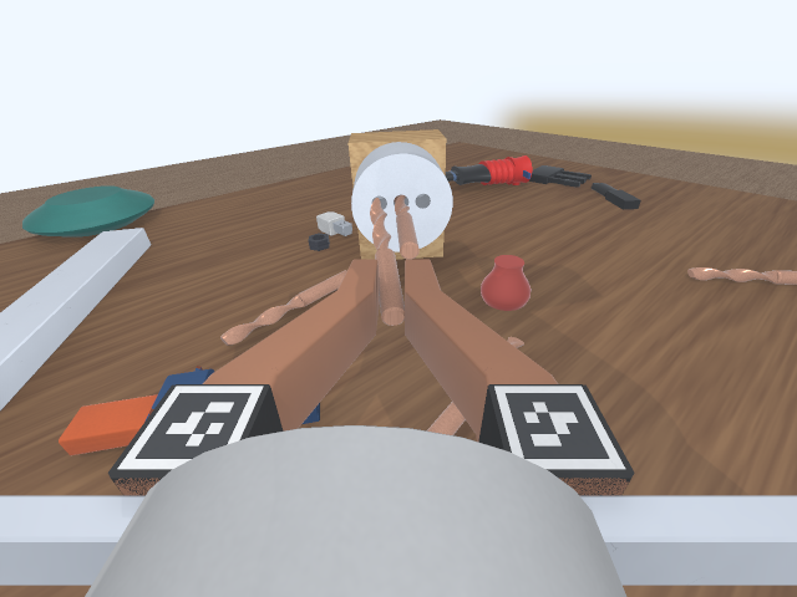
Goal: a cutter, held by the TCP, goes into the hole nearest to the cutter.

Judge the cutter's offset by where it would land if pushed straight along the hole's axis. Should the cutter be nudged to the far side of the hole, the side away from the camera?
Yes
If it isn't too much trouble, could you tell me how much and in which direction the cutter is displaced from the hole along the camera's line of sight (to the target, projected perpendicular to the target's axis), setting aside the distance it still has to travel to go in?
6 mm toward the camera
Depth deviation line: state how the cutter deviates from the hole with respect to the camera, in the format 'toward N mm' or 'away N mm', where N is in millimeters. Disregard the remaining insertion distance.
toward 6 mm
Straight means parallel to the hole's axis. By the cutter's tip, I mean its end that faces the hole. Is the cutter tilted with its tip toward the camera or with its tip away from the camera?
It's tilted 7° with its tip toward the camera.
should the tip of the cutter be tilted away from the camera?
yes
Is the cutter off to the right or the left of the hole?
It's off to the left.
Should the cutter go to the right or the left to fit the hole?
It should go to the right.
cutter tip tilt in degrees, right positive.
-4
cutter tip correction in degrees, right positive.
4
